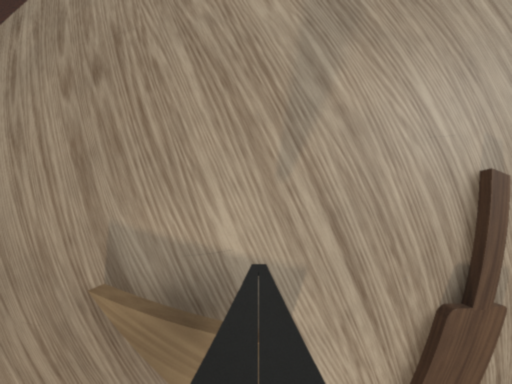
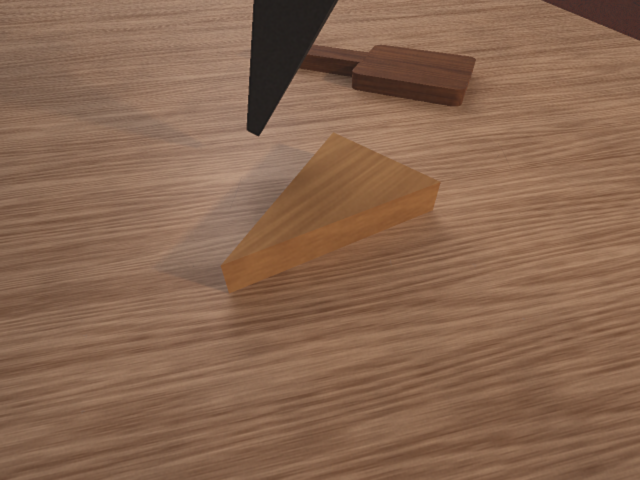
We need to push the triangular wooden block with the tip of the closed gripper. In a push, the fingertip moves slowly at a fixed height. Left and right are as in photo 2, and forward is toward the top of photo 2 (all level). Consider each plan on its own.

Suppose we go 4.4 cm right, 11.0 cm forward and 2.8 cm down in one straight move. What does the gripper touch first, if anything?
The table

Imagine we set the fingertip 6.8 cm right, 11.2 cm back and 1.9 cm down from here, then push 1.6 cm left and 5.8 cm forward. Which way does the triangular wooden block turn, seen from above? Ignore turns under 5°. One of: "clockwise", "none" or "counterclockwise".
none

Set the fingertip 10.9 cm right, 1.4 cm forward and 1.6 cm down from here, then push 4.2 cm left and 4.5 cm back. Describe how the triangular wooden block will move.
It slides along with almost no turn.

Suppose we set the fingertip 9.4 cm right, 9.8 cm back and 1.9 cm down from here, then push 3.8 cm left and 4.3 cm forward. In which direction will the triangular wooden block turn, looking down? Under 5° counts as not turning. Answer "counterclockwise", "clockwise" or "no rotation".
no rotation

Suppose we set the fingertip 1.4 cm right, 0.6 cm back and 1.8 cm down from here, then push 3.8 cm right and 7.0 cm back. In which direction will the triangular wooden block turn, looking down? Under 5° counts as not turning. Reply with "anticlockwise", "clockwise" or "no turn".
anticlockwise

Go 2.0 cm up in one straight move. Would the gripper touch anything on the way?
No

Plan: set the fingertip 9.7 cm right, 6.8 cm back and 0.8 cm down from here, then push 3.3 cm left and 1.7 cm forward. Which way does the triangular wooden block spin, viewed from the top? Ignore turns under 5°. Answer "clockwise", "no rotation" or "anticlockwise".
anticlockwise

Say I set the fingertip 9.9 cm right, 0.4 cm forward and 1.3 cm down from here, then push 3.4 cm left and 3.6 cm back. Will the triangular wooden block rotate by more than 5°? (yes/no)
no

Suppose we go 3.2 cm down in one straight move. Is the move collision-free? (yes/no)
no

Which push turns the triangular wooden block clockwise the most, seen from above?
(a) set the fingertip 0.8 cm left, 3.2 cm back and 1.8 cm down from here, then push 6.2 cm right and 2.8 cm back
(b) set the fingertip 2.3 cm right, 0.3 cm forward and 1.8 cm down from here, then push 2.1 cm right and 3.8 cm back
(b)

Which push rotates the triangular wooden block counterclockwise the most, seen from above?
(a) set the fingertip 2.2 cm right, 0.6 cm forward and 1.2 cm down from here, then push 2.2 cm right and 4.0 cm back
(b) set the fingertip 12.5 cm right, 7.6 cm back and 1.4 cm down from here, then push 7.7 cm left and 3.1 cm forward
(b)
